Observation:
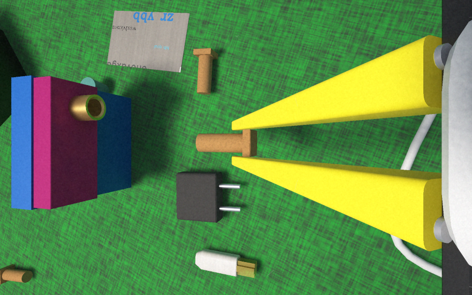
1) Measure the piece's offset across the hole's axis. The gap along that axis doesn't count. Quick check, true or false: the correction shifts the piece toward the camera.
True

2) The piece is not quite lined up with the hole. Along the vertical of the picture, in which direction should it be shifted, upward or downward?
Upward

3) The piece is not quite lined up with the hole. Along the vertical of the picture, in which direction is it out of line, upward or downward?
Downward

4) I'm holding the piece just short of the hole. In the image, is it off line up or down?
down
